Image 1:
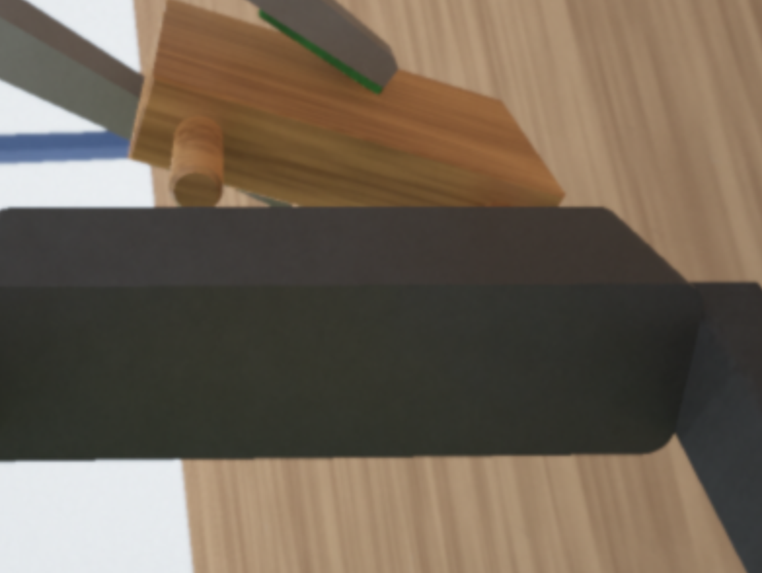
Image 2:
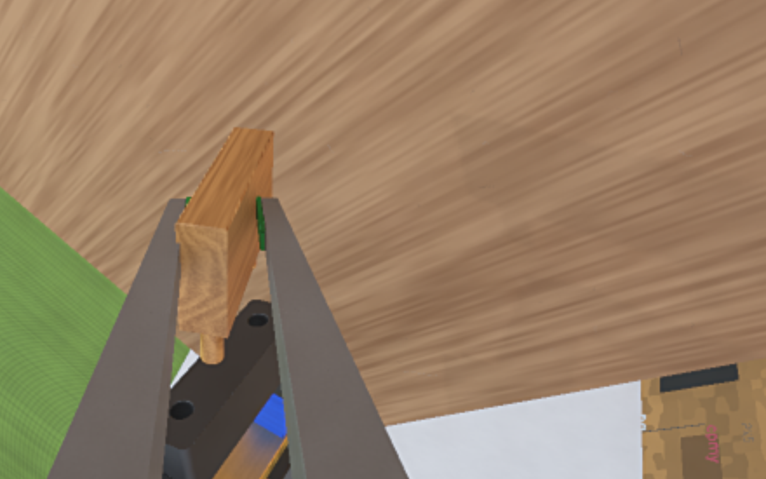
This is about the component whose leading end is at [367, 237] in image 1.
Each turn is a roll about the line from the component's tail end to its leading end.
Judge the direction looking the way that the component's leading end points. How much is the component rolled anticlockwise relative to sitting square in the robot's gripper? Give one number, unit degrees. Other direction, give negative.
-15.0
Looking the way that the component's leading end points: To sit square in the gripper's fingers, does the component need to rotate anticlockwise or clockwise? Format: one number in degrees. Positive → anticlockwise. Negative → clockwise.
15.0
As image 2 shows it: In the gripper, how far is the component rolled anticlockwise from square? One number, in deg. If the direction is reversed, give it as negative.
-15.0
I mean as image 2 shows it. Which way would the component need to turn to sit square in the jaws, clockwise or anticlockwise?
Anticlockwise
